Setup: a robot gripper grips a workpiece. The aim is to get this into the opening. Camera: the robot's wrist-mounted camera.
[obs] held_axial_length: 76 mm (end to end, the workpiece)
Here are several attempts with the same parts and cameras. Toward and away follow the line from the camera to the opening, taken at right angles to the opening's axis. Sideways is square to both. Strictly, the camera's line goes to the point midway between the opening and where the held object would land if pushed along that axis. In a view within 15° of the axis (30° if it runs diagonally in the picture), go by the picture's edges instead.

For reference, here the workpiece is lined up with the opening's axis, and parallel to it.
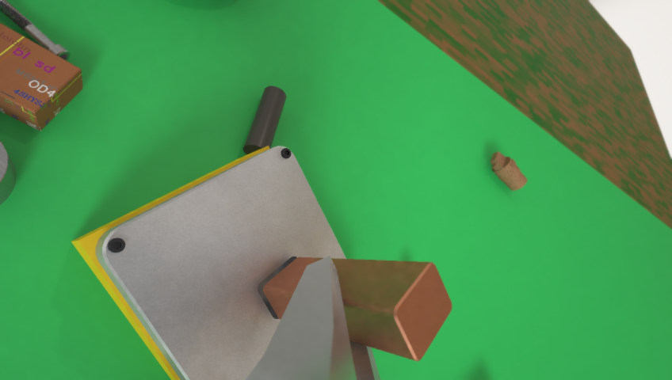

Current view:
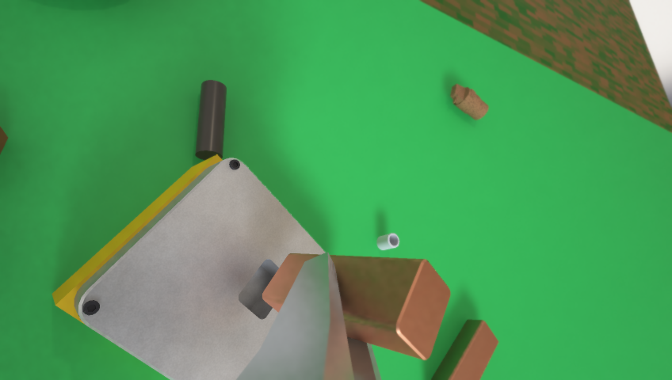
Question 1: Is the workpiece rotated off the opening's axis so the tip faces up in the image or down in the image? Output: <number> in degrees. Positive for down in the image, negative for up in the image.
0
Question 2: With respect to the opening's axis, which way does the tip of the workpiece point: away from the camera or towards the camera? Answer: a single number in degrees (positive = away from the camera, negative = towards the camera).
-1
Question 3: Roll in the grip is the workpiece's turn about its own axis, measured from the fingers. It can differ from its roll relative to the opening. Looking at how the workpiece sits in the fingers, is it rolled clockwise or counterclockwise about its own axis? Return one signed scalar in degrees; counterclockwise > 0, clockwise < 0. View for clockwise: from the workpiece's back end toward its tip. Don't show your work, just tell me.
18
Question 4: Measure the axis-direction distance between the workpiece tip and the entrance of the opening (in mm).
22.4 mm

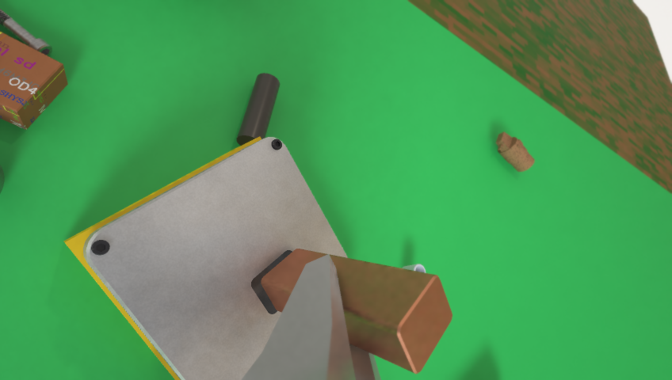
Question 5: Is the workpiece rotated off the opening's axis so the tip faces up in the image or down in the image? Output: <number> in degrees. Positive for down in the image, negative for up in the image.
-4
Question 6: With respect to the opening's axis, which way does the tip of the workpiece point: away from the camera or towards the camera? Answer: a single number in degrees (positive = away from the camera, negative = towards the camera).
-5
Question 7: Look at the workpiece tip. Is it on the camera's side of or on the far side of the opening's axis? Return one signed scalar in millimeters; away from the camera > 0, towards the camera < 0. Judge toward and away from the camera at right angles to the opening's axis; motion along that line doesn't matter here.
1.9
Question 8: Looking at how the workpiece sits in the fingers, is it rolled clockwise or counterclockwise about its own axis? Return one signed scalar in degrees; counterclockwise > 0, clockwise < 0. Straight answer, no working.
2
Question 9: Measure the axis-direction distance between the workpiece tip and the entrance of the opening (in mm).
2.9 mm

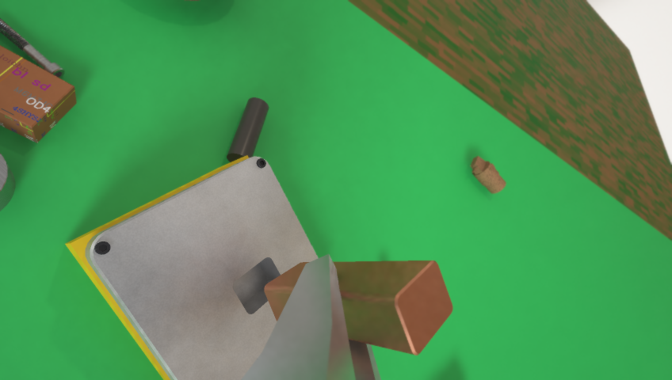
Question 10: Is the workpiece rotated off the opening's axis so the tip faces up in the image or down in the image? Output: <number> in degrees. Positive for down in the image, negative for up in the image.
2
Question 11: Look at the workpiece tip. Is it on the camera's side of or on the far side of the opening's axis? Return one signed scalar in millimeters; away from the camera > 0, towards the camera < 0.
1.9
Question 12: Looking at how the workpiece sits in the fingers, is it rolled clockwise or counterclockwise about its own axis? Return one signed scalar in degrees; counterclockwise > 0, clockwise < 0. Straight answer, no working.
-8
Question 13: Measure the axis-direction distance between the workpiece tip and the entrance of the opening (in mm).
27.5 mm

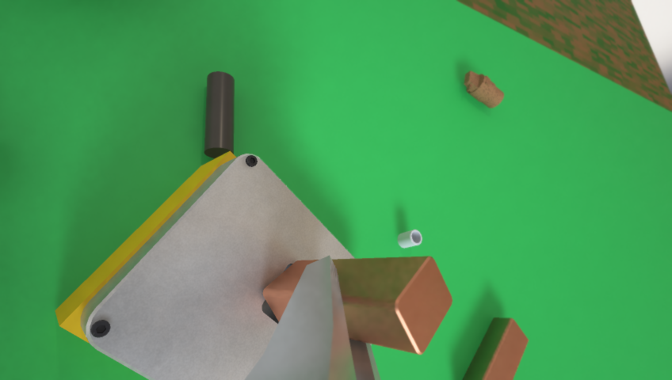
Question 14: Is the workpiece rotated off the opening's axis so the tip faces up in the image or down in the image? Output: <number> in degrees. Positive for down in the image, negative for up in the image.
2
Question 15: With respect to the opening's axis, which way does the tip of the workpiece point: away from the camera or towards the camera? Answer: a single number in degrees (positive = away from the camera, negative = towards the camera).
0
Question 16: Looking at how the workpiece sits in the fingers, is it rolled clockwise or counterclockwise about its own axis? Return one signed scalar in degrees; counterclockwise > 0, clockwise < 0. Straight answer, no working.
0
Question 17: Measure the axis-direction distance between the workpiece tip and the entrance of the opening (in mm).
0.7 mm

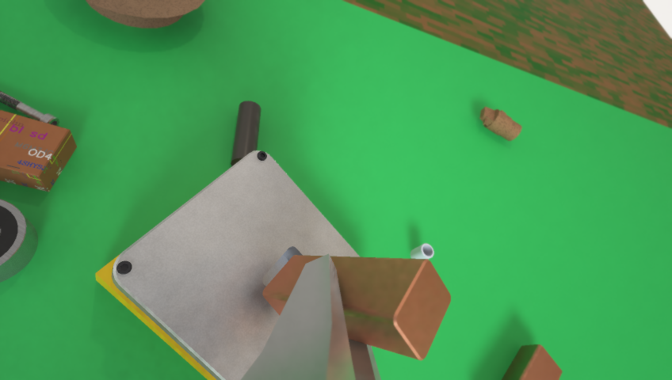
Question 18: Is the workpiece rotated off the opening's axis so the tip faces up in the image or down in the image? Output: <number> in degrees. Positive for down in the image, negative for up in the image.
-9
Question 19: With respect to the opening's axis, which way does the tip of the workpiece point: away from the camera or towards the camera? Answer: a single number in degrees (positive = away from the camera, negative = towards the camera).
-6
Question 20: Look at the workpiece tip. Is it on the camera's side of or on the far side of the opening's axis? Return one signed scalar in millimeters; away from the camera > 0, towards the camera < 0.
-7.1
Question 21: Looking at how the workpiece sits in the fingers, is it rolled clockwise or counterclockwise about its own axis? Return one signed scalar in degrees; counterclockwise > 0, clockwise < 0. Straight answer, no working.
10
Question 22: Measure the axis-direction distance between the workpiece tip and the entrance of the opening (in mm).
13.2 mm

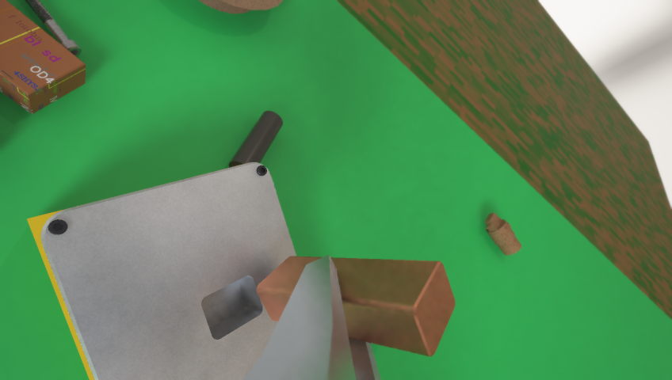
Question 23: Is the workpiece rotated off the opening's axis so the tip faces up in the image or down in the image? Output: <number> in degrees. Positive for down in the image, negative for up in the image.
2
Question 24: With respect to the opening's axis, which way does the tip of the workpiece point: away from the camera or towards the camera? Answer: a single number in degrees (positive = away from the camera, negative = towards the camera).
-8
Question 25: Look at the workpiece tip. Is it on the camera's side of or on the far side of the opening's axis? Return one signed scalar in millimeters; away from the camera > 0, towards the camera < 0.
14.1
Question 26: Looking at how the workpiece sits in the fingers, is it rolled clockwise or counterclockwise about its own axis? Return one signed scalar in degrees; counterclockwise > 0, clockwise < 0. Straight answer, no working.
0
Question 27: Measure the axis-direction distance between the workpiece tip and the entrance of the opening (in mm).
13.5 mm

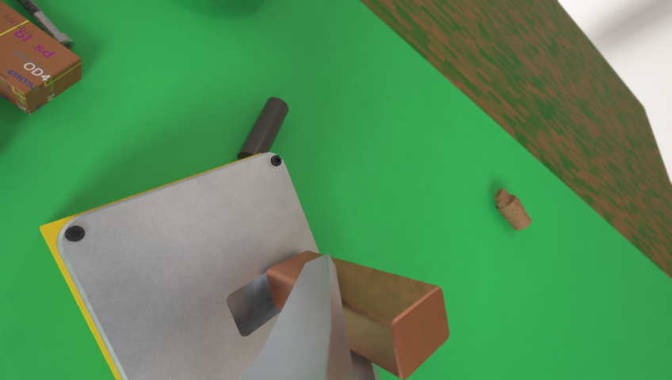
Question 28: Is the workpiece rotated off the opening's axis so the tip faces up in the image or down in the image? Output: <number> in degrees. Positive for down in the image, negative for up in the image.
-8
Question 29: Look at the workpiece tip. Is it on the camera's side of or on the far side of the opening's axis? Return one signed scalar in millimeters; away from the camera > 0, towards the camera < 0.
13.7
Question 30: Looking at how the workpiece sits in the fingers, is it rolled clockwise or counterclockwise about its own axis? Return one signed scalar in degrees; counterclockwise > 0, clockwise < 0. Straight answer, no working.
-12
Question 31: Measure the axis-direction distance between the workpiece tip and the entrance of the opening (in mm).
2.1 mm
